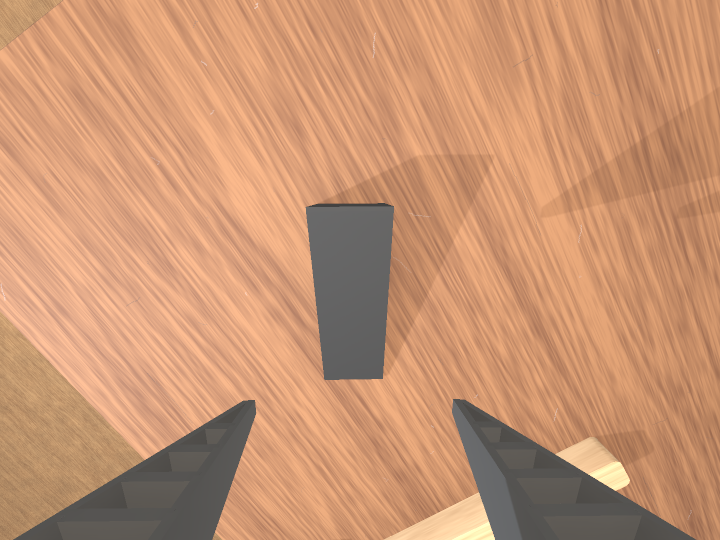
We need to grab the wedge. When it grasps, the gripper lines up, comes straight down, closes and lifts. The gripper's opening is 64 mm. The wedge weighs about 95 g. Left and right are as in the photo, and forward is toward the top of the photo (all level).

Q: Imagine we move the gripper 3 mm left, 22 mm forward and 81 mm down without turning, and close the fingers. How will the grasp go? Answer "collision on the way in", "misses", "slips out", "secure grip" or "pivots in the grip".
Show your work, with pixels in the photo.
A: Open fingertips: [293, 274] and [404, 275]
Their height above the table: 15 mm
Way in: clear.
The fingers overlap it by 15 mm from their tips.
Width at the pads: 39 mm
Once gripped, the pads press on it head-on.
Weight: about 95 g
Center of mass: [351, 277], 2 mm horizontally from the middle of where it's gripped
The pads can hold that.
Answer: secure grip

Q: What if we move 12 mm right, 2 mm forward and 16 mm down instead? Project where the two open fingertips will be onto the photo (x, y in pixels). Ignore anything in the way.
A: [300, 370] and [469, 370]

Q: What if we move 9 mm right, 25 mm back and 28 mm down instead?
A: [302, 411] and [448, 410]

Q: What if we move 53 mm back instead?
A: [268, 529] and [441, 527]

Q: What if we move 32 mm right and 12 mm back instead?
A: [354, 435] and [543, 433]
